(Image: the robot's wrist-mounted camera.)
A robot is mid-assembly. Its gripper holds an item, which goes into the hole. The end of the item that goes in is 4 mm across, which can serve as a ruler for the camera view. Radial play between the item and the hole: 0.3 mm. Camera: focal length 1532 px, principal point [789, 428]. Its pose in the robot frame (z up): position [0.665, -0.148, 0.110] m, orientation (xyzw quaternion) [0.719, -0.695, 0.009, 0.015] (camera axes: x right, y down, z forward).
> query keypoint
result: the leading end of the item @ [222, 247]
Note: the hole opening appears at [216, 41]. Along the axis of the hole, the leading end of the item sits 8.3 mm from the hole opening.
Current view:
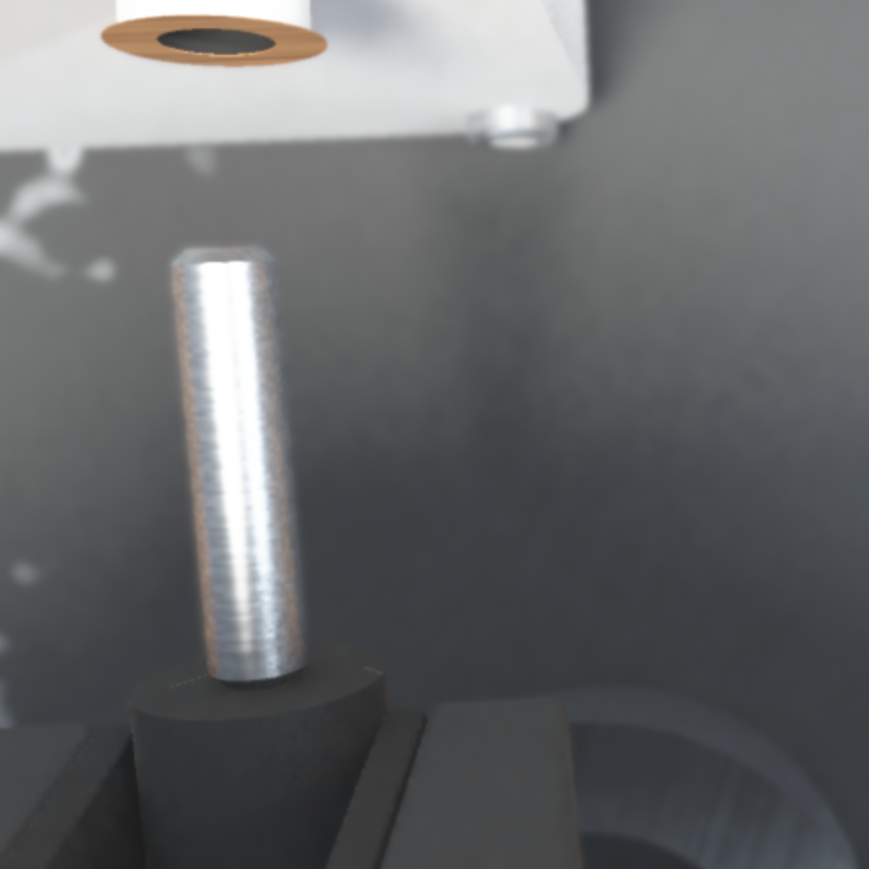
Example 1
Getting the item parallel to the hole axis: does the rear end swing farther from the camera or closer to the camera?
closer
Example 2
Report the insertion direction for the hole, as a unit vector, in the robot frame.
[1.00, 0.08, 0.00]
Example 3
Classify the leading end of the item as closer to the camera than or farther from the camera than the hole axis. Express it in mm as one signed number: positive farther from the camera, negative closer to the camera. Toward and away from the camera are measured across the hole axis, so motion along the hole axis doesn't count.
-0.1
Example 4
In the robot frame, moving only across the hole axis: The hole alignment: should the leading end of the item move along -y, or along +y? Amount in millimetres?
0.1 mm -y
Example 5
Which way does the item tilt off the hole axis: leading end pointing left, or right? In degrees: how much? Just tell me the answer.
2 deg left
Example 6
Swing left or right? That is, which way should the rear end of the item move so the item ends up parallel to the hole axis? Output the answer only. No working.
left
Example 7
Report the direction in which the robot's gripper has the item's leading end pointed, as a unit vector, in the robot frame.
[0.99, 0.07, 0.14]
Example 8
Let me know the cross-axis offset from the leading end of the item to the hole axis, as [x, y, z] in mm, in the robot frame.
[0.0, -0.1, -0.2]
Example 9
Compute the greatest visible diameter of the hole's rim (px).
120
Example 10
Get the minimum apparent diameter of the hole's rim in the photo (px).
27
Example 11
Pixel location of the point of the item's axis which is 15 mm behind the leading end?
[254, 610]
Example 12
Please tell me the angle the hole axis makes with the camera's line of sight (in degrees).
76
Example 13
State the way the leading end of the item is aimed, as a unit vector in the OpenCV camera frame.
[-0.03, -0.99, -0.15]
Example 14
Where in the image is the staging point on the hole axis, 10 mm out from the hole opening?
[229, 290]
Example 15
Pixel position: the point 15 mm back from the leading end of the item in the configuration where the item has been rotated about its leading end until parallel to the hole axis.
[240, 619]
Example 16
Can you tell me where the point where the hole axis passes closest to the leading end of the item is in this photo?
[227, 247]
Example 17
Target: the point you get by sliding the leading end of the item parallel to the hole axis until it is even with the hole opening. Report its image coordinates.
[212, 40]
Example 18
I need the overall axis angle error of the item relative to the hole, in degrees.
8
